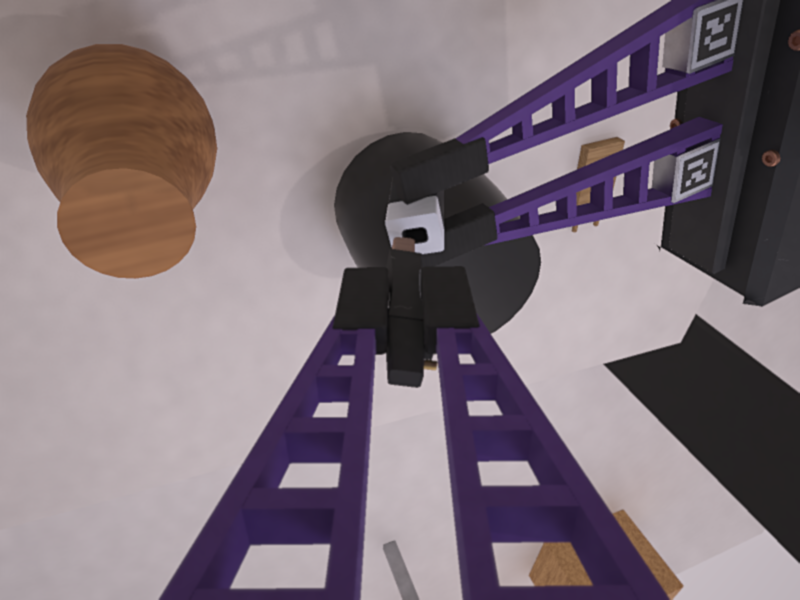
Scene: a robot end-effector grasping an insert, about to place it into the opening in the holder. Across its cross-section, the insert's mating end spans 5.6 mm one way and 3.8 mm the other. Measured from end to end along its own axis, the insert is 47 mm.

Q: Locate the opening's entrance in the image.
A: (415, 236)

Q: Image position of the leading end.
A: (403, 243)

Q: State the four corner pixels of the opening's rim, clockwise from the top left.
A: (401, 230), (425, 227), (428, 241), (405, 245)

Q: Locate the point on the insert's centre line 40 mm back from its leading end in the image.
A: (405, 351)

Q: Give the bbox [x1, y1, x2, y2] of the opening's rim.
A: [401, 227, 428, 245]

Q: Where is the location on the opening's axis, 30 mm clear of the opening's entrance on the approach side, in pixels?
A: (409, 310)

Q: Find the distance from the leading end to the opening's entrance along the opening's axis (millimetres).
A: 3 mm

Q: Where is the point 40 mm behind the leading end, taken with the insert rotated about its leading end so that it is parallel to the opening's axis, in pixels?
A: (391, 353)

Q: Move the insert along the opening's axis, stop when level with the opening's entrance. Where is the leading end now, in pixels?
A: (403, 237)

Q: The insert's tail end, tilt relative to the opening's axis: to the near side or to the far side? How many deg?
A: Near side, 1°

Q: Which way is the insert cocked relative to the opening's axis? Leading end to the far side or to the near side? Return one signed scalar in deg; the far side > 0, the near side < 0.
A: 1

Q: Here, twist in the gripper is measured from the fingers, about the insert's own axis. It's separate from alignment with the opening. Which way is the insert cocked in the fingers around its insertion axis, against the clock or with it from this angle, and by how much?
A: With the clock, 11°

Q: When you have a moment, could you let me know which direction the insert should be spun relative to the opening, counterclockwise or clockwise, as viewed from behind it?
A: Counterclockwise

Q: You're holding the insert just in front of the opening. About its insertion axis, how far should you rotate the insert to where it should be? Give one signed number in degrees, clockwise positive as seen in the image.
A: -23°

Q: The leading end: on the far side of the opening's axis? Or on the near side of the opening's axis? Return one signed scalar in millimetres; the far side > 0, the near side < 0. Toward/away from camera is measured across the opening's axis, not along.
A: 1

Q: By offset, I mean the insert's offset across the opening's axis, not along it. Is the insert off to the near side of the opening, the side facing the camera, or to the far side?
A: far

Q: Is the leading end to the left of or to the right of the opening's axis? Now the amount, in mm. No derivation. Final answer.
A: Left, 3 mm

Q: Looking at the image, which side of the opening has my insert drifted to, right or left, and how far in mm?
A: Left, 3 mm
